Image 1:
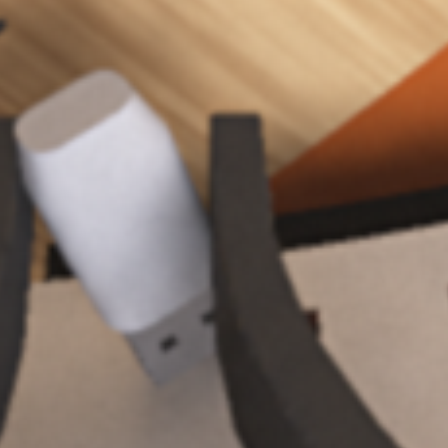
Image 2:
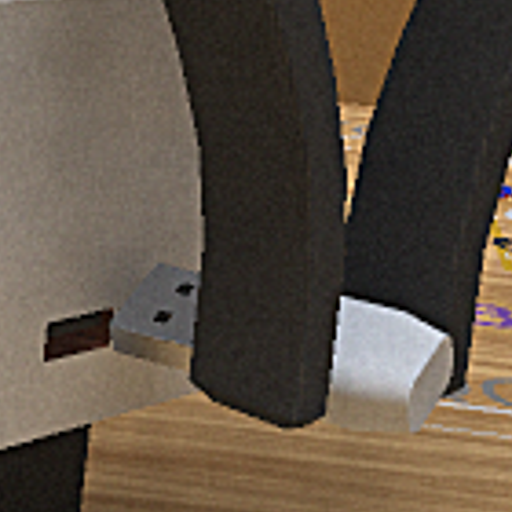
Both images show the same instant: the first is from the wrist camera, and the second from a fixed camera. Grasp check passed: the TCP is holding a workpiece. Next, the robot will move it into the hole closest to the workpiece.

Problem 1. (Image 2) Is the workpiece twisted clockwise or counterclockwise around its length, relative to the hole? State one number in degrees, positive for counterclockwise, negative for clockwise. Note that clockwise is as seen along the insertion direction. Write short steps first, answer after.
Across its tip, its midline runs from [109, 338] to [159, 275]
Matched to the hole, that would run from [109, 315] to [159, 297]
So it's rolled about 29° counterclockwise
Final answer: 29
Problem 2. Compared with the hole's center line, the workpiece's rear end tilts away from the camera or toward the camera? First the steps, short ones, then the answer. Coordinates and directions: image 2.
Tip at [134, 306]
30 mm back along its center line: [365, 367]
If it were straight, that would be at [345, 376]
The difference has a component of 18.0 px away from the camera
At about 4.45 px/mm, that's 18.0 / 4.45 = 4.0 mm
Its rear end leans asin(4.0 / 30) = 8° that way, so its tip points toward the camera
Final answer: Away
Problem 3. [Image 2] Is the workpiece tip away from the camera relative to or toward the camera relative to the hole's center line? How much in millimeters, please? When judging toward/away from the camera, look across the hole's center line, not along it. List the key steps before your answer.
Image 2: tip at [134, 306], hole at [79, 334]
Image 1: tip at [195, 348], hole at [265, 331]
Let g be the gap along the axis, d the offset away from image 2's camera, and s the offset downward in image 2
s ≈ -5.3 mm
In image 2 it looks 5.1 mm out along the axis: 0.81 g + 0.59 d + 0.01 s = 5.1
In image 1 it looks -8.0 mm across the axis (right is positive): -0.9 d + 0.43 s = -8.0
Solving: g = 1.7 mm, d = 6.4 mm
Final answer: Away, 6.4 mm
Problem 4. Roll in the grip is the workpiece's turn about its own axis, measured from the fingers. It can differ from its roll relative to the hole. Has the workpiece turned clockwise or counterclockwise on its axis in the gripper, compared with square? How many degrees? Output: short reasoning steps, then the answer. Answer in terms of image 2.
Across its tip, its midline runs from [109, 338] to [159, 275]
Square in the fingers, that would run from [109, 315] to [159, 297]
So it's rolled about 29° counterclockwise
Final answer: Counterclockwise, 29°
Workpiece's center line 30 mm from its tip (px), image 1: [102, 168]
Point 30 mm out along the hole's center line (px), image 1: [226, 142]
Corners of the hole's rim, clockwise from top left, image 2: [47, 323], [114, 307], [109, 345], [42, 362]
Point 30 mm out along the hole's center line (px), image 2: [288, 407]
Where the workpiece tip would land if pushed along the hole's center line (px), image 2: [123, 302]
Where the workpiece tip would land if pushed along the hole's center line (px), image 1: [197, 358]
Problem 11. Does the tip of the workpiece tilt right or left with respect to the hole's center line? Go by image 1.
Right
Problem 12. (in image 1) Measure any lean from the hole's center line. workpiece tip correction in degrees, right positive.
-8
